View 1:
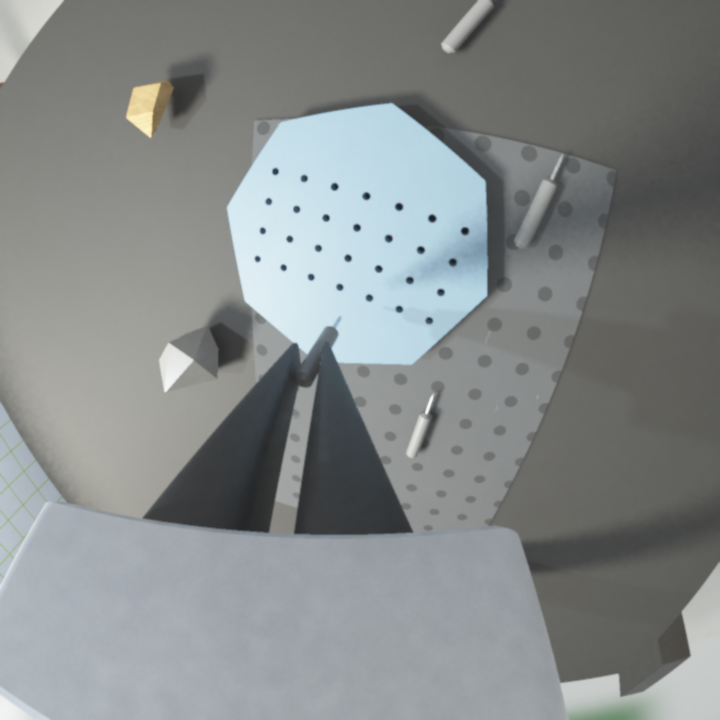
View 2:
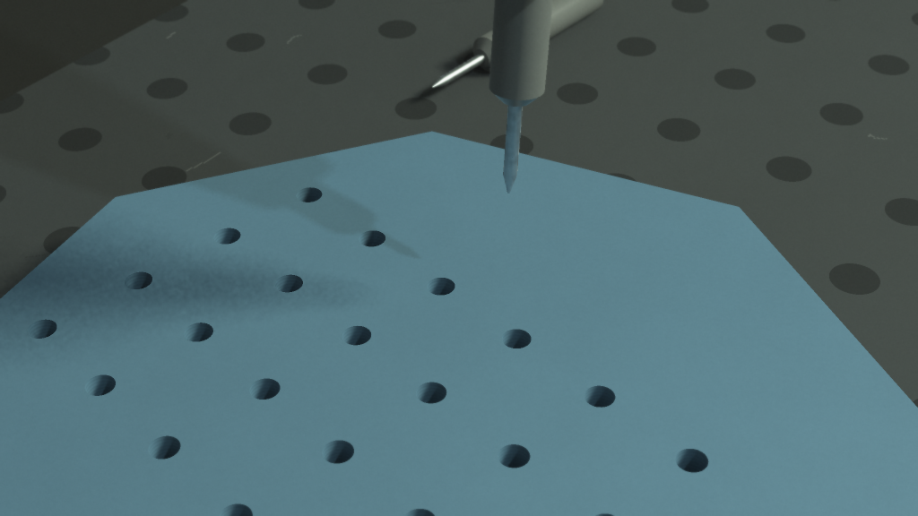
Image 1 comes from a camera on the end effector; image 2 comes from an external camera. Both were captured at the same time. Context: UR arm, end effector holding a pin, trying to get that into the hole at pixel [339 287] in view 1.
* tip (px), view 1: (341, 315)
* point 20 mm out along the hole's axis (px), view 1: (328, 298)
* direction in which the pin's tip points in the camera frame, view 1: [0.24, -0.57, 0.79]
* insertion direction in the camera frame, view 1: [0.24, -0.46, 0.85]
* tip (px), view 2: (508, 193)
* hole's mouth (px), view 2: (516, 338)
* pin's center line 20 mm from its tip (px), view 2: (517, 74)
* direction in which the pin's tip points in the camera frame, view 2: [-0.05, 0.85, 0.53]
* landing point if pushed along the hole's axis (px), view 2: (507, 293)
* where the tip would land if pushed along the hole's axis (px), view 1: (351, 303)
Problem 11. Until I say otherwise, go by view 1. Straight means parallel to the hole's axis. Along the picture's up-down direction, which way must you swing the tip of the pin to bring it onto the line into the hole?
Downward
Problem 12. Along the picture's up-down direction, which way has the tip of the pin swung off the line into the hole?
Upward
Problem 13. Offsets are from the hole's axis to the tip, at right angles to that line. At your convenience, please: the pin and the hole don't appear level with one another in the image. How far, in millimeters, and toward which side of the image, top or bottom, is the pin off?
Toward the bottom, 8.9 mm
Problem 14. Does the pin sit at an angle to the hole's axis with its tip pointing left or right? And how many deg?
0°
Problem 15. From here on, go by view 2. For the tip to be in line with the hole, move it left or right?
right
